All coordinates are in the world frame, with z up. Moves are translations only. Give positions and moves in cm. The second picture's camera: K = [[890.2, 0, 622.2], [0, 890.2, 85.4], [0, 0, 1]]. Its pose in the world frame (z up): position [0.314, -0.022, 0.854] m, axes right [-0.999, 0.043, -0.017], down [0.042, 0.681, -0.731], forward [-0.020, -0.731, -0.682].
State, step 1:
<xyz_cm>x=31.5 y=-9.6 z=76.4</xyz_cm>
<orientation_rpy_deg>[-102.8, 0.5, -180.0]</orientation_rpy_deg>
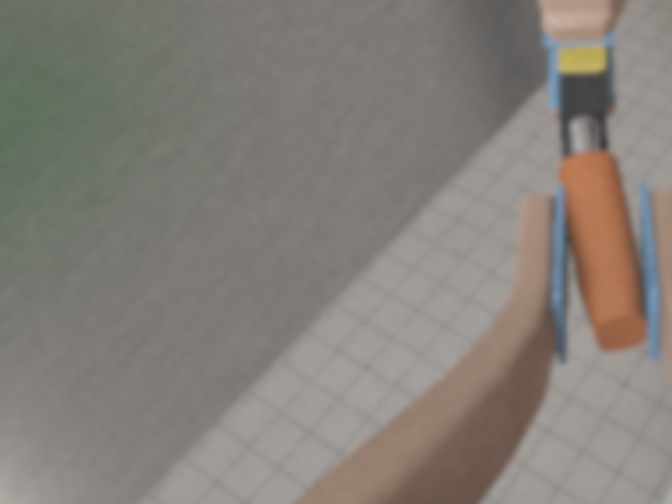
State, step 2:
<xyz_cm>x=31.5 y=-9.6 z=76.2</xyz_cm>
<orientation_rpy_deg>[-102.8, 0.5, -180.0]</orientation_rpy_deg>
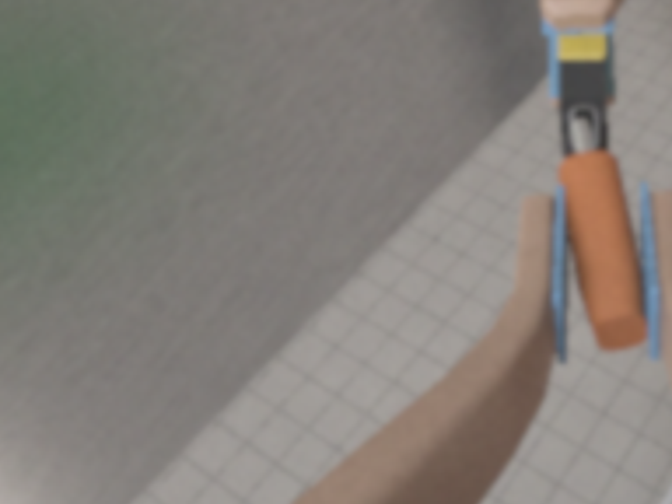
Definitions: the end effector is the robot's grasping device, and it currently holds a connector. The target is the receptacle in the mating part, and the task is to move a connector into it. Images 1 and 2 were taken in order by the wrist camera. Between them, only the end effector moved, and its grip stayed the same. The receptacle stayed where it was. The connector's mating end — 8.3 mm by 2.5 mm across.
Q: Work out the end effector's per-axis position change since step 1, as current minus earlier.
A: x=0.0 y=0.0 z=-0.2

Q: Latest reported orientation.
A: [-102.8, 0.5, -180.0]

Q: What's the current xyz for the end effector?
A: x=31.5 y=-9.6 z=76.2
